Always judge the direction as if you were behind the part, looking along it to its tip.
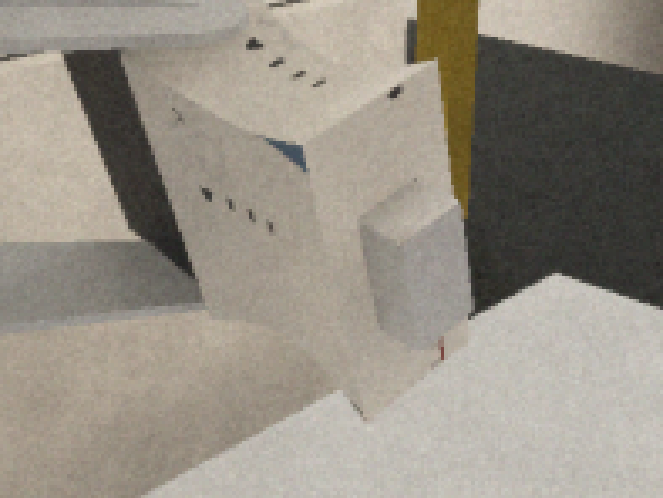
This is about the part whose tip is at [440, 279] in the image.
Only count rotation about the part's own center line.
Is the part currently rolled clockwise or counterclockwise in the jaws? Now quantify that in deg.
Clockwise, 9.3°
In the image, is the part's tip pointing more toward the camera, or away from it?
Toward
